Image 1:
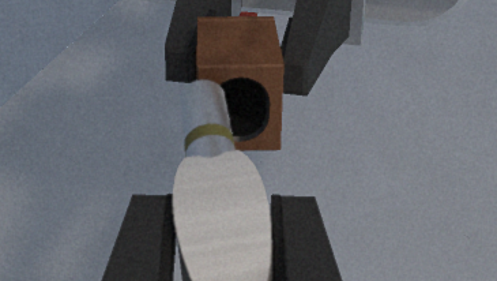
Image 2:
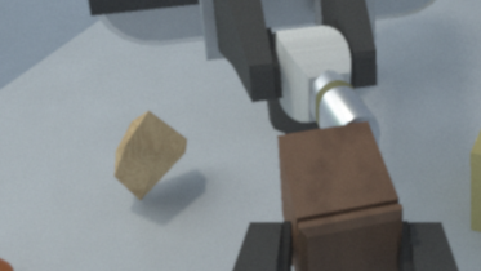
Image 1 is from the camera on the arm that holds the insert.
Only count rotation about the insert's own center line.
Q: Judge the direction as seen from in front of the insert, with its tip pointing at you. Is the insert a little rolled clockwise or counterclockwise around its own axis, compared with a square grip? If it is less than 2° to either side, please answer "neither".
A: Clockwise

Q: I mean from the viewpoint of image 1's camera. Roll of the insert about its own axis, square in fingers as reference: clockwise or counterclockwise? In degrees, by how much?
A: Counterclockwise, 4°
